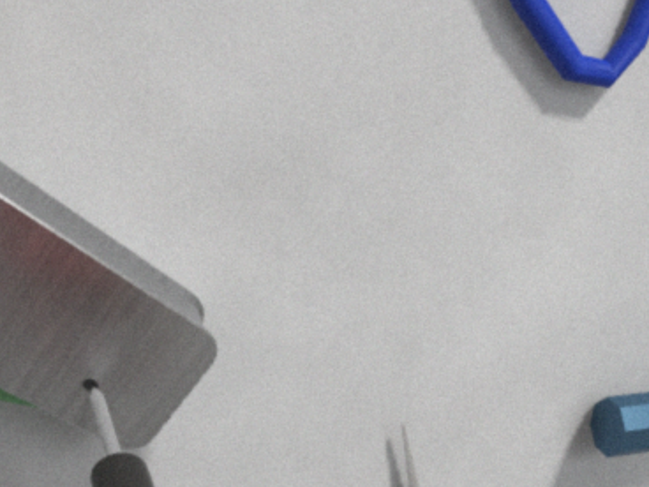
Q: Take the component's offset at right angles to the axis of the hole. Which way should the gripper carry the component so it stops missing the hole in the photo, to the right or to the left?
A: It should carry it to the left.
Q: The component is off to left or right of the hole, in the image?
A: Right
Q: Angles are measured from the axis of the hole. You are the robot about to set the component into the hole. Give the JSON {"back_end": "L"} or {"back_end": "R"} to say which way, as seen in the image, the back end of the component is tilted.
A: {"back_end": "R"}
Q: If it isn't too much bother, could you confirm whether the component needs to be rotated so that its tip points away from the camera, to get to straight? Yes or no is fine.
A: Yes
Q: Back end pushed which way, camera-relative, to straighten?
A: Toward the camera.
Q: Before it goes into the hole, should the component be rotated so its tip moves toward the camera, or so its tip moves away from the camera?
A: It should be rotated so its tip moves away from the camera.
